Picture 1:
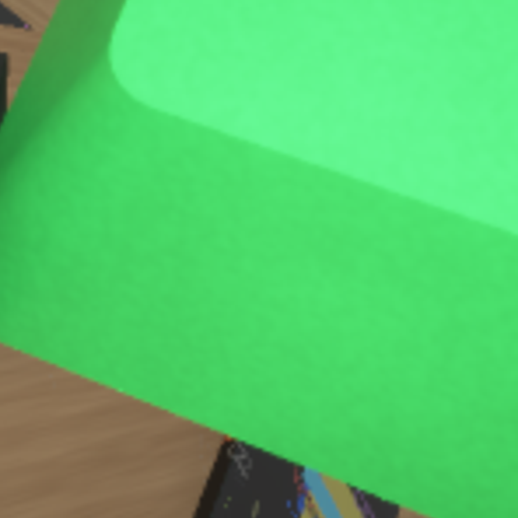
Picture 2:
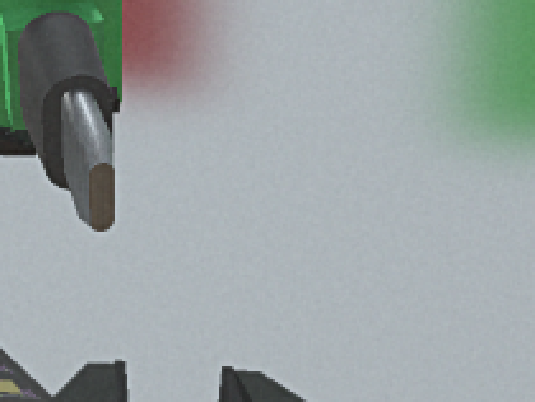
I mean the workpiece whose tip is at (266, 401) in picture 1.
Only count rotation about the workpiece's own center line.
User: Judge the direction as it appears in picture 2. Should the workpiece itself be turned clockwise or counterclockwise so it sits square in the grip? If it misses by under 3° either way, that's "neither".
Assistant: Clockwise
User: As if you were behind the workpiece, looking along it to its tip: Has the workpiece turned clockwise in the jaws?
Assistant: Yes
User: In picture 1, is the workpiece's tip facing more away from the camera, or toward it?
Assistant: Away
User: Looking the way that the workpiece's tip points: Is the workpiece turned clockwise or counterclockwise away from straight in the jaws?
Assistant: Clockwise
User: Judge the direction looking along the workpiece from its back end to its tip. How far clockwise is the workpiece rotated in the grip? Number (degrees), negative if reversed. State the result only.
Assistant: 17
